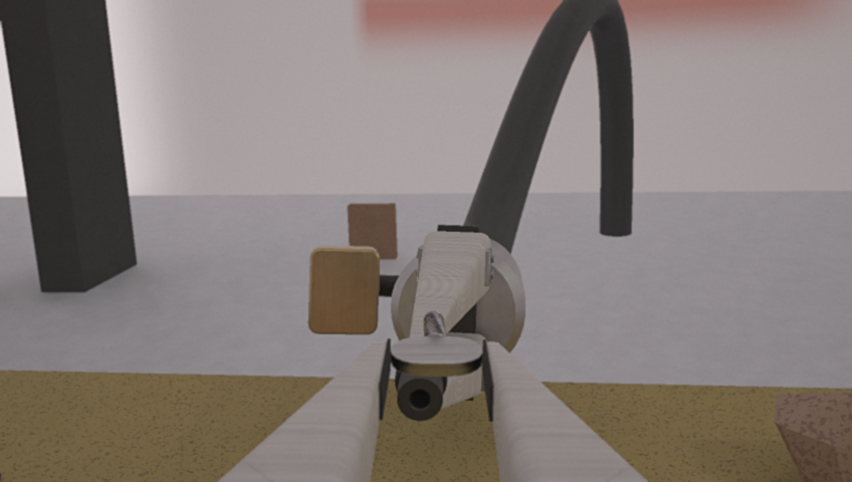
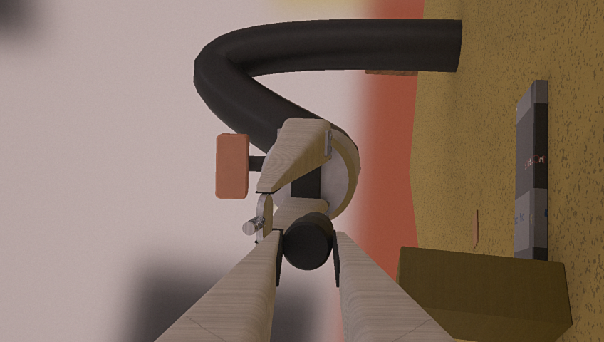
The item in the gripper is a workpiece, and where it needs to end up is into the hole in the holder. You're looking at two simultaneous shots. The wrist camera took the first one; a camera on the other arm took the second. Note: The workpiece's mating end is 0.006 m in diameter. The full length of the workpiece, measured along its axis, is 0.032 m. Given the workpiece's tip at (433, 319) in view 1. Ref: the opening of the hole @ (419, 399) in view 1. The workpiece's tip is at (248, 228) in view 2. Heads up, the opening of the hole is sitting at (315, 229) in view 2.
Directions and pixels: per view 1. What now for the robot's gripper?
Tilt the workpiece's rear end 2° left and 2° toward the camera, pivoting on its tip. Move the workpiece 3 mm left and 30 mm away from the camera. Then guide it straight in.
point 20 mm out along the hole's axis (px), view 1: (418, 431)
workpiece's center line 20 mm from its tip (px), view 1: (436, 349)
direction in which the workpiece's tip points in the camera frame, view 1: [-0.02, -0.26, 0.97]
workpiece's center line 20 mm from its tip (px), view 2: (262, 220)
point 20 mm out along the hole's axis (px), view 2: (322, 218)
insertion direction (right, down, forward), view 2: [-0.17, 0.11, -0.98]
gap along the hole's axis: 10 mm
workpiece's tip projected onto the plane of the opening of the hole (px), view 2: (241, 234)
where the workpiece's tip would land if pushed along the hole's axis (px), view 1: (433, 308)

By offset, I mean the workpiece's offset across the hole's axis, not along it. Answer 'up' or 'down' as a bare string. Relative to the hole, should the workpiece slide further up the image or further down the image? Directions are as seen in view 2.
up
